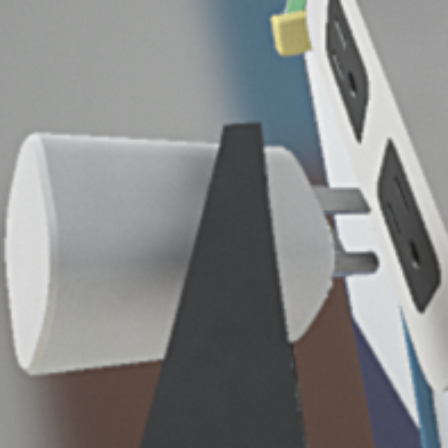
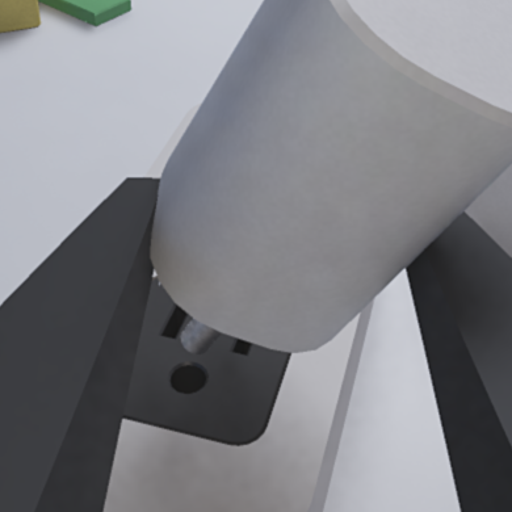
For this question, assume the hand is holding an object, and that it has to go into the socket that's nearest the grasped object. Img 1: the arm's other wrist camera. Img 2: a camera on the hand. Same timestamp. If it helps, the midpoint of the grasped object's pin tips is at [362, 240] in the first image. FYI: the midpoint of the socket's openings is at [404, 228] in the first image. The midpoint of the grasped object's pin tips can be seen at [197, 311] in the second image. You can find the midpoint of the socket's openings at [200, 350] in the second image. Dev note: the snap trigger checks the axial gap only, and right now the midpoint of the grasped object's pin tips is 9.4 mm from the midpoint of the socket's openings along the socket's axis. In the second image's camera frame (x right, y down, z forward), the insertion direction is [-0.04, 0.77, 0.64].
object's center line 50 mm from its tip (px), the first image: [118, 248]
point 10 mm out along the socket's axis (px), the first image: [359, 240]
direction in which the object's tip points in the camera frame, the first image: [0.81, 0.05, 0.58]
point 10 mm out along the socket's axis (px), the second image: [198, 309]
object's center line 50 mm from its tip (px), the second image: [370, 90]
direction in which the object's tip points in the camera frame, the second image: [-0.49, 0.61, 0.63]
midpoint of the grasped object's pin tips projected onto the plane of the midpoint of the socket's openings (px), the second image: [199, 350]
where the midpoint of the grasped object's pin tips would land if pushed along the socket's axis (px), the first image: [404, 229]

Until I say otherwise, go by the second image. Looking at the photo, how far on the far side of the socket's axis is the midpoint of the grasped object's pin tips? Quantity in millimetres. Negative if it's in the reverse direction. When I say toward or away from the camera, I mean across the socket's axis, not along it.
0.0

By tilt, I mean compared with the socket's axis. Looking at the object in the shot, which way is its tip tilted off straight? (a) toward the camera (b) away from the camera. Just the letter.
b

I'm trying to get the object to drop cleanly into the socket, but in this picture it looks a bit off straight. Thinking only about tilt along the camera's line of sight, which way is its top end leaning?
Toward the camera

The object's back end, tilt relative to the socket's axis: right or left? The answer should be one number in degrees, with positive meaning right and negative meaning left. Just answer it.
26

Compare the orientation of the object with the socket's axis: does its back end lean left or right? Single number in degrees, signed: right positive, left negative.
26

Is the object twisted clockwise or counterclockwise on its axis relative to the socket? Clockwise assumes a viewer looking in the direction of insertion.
counterclockwise

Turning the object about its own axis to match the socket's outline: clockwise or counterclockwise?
clockwise

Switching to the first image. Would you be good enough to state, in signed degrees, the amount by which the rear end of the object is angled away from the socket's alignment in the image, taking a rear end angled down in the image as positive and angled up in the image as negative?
-10°

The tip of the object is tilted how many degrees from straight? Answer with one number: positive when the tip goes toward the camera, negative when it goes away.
-26°
